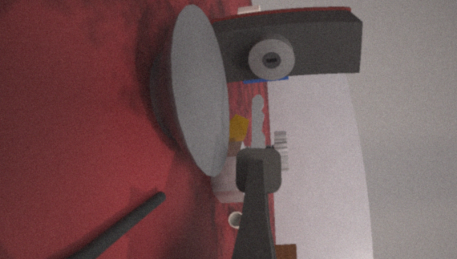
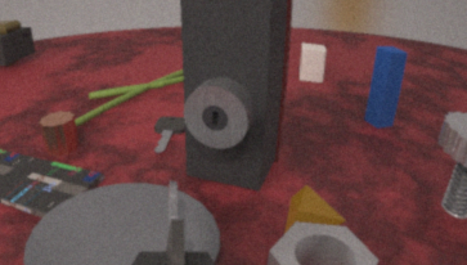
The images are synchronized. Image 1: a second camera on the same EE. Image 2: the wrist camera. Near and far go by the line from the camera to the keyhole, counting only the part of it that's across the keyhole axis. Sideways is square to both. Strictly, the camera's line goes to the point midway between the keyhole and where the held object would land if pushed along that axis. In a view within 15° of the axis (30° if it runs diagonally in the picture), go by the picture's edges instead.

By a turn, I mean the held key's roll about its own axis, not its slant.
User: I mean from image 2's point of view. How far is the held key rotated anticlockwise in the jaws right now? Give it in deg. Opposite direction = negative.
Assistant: -7
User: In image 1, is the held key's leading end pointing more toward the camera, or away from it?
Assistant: Away
